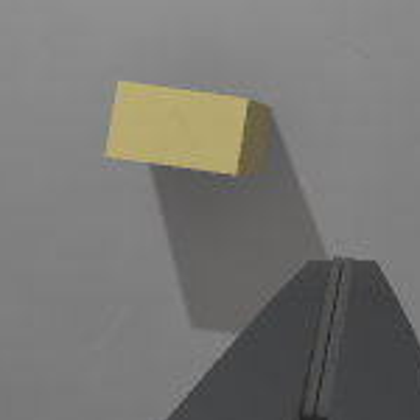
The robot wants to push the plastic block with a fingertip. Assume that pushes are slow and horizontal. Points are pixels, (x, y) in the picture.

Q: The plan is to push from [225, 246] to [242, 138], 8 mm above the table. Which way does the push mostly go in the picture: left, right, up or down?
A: up

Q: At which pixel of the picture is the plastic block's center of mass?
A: [194, 129]

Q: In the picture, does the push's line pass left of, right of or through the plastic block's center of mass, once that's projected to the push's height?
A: Right of it

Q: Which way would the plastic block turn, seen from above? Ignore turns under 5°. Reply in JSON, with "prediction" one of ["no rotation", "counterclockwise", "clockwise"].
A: {"prediction": "counterclockwise"}
